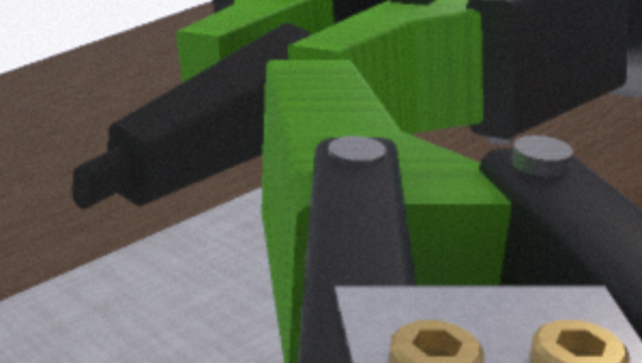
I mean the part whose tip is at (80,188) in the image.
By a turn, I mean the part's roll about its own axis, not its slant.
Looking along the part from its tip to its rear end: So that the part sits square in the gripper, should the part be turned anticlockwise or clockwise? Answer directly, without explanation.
Anticlockwise

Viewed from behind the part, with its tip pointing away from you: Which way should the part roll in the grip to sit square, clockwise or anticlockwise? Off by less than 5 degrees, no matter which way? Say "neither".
Clockwise

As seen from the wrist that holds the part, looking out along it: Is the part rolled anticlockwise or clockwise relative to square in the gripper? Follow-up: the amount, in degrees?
Anticlockwise, 17.1 degrees

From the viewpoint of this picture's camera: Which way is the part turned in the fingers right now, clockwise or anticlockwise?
Clockwise

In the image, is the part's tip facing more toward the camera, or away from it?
Toward
